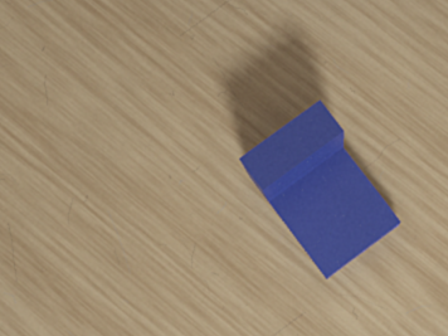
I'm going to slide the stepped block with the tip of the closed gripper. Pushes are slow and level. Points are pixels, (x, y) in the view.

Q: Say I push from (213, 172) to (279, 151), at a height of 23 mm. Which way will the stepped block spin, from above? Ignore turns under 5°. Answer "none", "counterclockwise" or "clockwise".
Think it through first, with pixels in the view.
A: In the view, it goes mostly right.
The center of mass is at (311, 180).
The push's line passes above the center of mass.
Pushing right, above the center of mass, turns it clockwise.
Answer: clockwise
